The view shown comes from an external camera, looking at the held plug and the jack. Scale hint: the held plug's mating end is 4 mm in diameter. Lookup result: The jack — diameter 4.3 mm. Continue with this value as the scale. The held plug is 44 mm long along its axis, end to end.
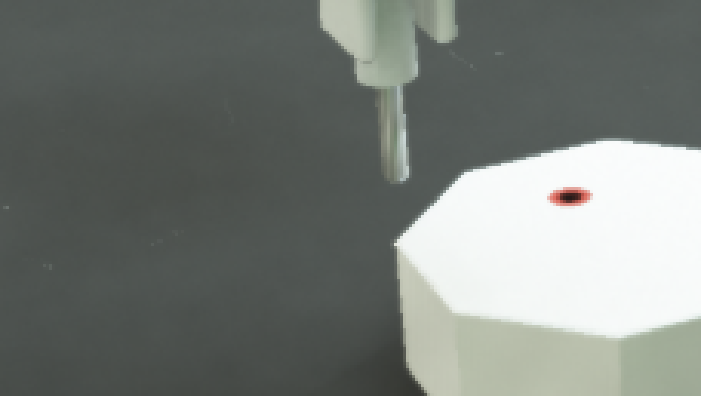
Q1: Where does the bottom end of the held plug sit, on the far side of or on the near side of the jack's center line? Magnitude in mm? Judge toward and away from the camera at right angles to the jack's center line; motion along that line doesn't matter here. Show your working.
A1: Lower end at (396, 178), jack at (570, 197)
Gap along the axis ≈ 16.4 mm
Pushed straight in, it lands at (405, 270)
Its miss has a component of 60.8 px to the near side
Scale that way ≈ 2.67 px/mm
Offset = 60.8 / 2.67 = 22.8 mm
So: 22.8 mm to the near side
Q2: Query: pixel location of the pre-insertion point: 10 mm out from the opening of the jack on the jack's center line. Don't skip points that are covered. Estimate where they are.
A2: (567, 143)
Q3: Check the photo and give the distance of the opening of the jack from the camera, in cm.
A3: 44.9 cm
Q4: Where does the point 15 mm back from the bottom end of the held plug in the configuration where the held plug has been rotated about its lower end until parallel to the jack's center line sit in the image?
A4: (388, 92)
